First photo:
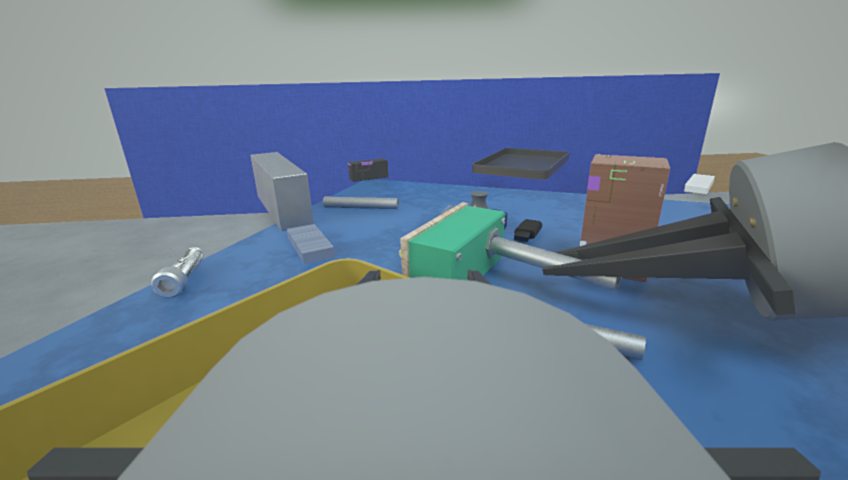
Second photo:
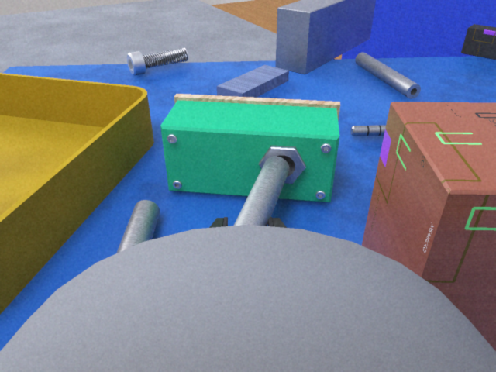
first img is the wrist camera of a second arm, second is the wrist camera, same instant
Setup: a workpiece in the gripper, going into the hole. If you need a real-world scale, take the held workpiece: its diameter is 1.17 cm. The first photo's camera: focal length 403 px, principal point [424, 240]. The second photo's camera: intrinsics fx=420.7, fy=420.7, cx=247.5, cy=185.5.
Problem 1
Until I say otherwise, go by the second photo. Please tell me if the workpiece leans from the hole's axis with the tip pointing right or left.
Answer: Right
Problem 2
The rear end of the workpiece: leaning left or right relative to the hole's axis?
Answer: Left
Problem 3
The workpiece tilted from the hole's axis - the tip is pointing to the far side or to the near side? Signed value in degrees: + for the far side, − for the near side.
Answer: -1
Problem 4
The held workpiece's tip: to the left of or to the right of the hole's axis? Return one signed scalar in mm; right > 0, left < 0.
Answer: -2
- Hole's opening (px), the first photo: [494, 243]
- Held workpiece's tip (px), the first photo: [494, 244]
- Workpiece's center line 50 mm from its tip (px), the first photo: [565, 265]
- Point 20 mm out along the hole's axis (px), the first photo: [522, 248]
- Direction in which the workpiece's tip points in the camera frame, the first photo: [-0.76, -0.25, 0.61]
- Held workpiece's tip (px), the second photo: [276, 167]
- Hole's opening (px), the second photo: [282, 166]
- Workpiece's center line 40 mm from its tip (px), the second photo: [252, 221]
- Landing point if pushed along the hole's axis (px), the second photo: [277, 166]
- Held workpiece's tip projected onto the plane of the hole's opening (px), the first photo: [493, 244]
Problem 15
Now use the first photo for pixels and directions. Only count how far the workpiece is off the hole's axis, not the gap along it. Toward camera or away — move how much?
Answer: 2 mm away from the camera.
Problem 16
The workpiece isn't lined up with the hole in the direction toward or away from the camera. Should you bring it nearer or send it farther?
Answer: Farther
